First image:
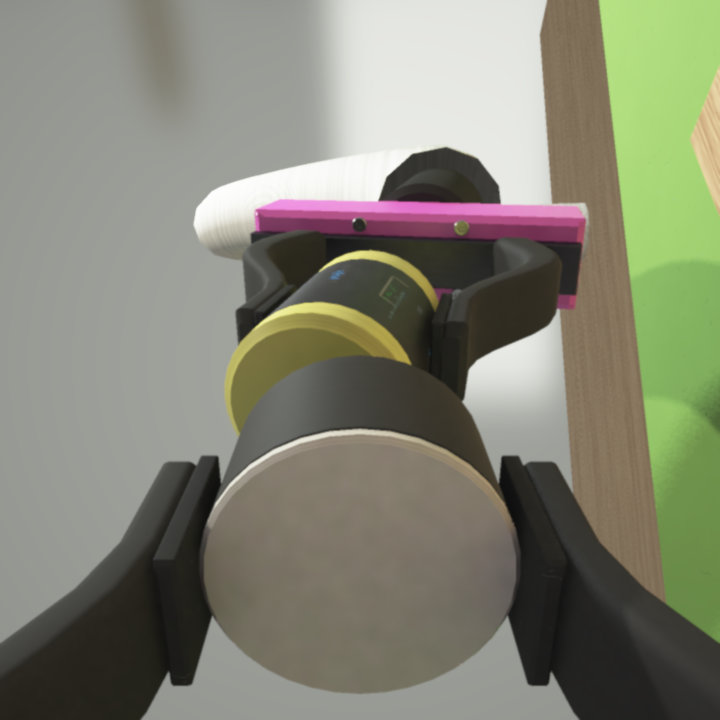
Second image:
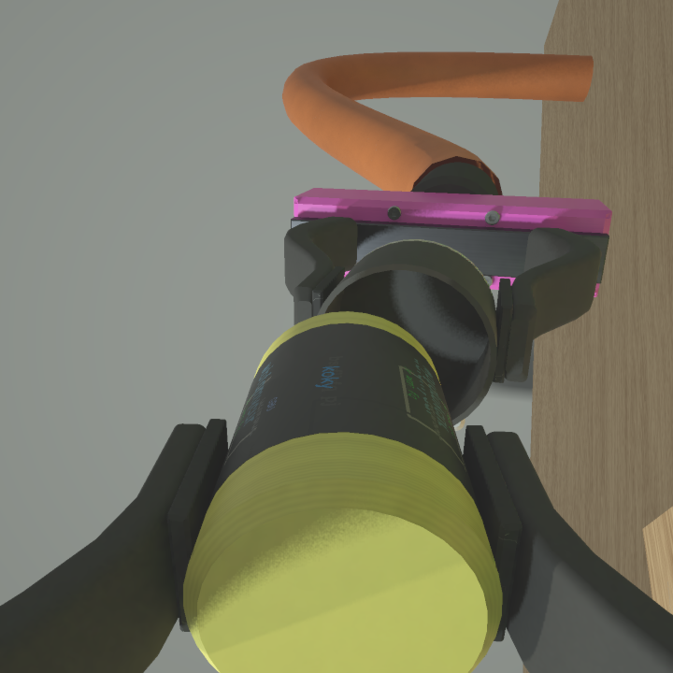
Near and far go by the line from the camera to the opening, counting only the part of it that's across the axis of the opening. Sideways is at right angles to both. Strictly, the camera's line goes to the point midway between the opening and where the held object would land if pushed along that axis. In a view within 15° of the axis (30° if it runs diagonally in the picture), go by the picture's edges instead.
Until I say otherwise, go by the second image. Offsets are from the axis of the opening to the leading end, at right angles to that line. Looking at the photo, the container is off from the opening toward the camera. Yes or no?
No

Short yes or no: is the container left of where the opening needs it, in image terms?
Yes

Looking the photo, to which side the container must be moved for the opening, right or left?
Right

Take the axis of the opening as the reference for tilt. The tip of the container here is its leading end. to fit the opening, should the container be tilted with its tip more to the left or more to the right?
right

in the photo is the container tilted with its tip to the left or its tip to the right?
left
